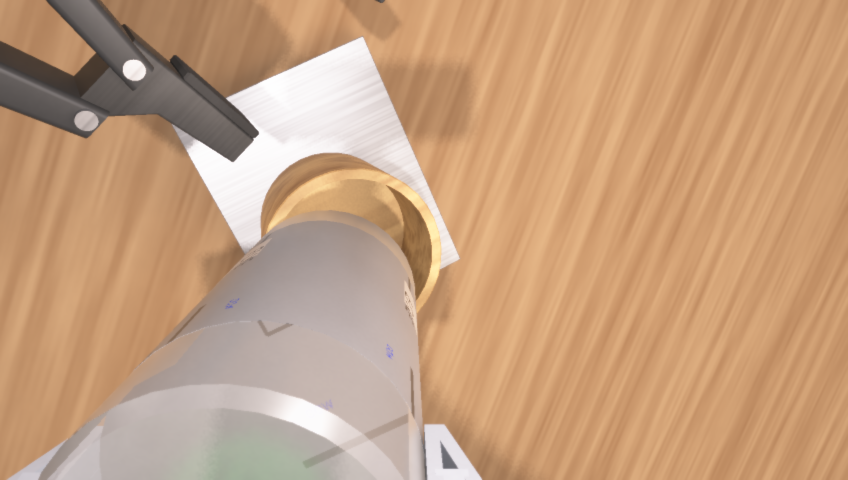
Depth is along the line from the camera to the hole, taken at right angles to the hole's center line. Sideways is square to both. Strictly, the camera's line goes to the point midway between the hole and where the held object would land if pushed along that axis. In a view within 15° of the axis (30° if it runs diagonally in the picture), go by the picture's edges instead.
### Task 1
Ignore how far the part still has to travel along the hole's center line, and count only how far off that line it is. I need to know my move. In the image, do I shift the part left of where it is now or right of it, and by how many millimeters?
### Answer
Right of it, 12 mm
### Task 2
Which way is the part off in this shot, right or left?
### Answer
It's off to the left.
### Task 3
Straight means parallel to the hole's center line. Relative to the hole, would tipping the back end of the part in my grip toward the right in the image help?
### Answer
Yes
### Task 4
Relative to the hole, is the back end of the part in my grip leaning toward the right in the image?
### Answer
No
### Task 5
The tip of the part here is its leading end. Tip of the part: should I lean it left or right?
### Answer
Left.
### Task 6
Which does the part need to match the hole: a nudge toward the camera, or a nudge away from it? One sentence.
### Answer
It needs a nudge toward the camera.
